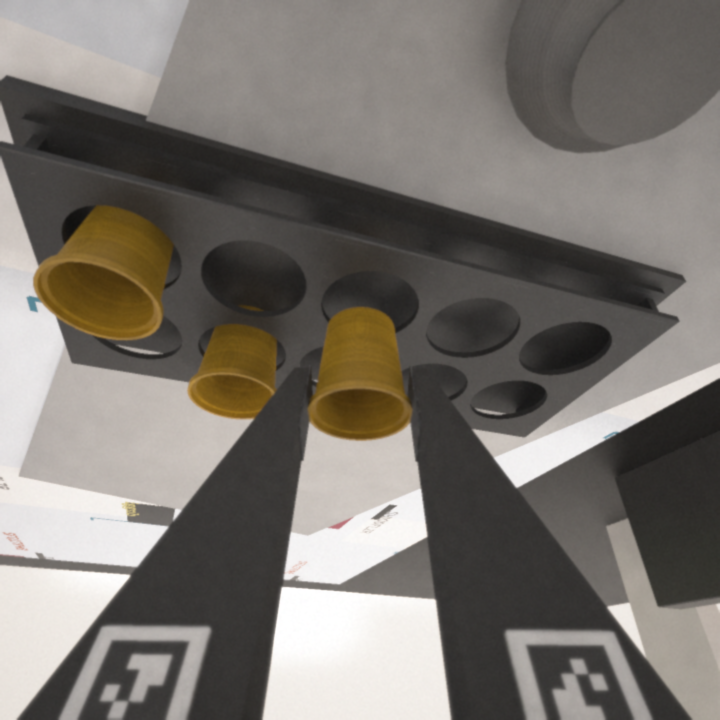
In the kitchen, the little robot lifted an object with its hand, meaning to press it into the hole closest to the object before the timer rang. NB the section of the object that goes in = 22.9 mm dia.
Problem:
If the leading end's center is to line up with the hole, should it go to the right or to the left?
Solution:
right

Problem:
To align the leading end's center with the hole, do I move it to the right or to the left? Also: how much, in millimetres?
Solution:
3.1 mm right

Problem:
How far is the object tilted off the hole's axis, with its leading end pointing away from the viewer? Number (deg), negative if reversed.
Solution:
1

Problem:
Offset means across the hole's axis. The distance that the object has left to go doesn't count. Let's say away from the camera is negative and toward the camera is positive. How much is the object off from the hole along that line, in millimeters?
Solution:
-7.1 mm

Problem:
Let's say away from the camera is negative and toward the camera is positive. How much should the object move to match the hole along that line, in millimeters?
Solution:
+7.1 mm
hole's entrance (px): [370, 307]
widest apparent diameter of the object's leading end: 67 px
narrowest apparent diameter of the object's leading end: 44 px
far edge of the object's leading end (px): [361, 351]
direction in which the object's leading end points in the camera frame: [0.01, -0.80, 0.61]
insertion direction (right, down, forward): [0.01, -0.81, 0.59]
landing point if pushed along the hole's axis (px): [360, 321]
